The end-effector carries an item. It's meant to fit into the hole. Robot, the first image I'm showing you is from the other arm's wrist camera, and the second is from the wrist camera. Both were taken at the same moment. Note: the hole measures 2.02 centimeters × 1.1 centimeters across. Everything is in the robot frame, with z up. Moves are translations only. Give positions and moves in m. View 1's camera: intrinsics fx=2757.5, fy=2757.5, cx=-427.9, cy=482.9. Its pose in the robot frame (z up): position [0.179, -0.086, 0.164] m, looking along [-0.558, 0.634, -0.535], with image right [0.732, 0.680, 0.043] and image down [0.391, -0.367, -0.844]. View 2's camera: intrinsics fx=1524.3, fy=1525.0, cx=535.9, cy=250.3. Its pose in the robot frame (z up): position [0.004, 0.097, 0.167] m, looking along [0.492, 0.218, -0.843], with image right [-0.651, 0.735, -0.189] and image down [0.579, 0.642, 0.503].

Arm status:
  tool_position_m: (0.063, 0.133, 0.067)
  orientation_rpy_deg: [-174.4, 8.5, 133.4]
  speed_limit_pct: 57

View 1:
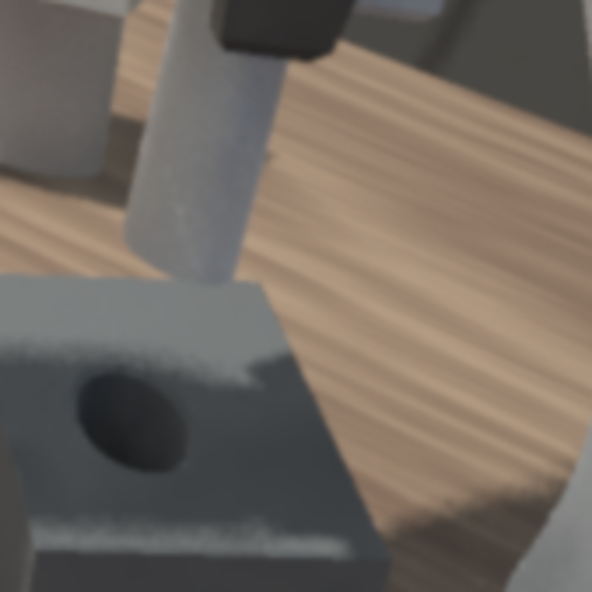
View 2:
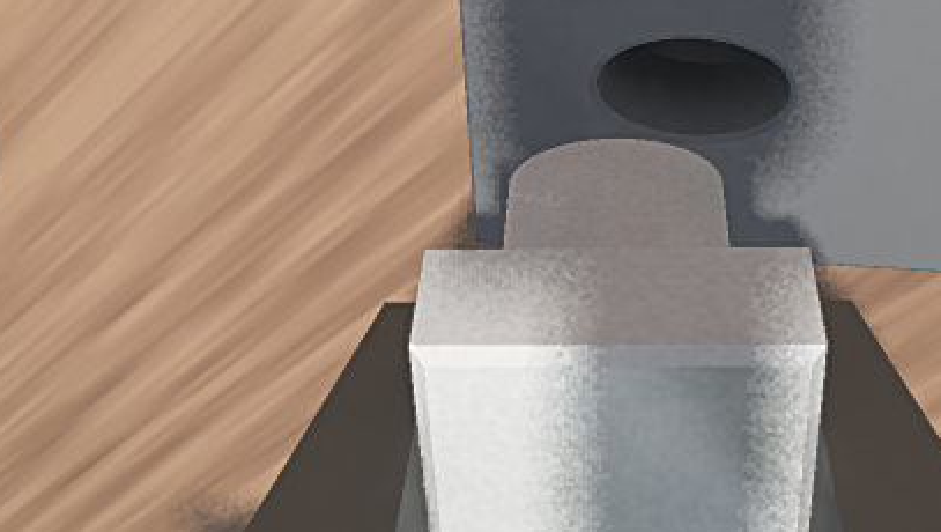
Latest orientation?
[-174.4, 8.5, 133.4]

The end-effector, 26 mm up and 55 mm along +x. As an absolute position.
(0.118, 0.133, 0.093)

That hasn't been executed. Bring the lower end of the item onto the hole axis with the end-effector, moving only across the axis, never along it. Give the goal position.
(0.060, 0.136, 0.067)
